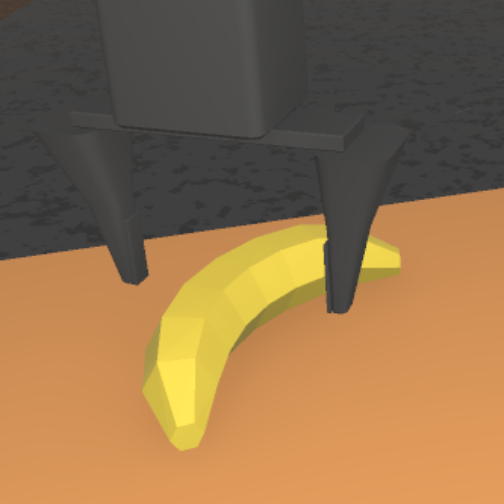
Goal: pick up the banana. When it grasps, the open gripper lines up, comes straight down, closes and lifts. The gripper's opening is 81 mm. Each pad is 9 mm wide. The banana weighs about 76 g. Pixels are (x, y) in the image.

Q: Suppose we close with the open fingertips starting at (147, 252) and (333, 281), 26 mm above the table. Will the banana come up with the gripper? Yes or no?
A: No
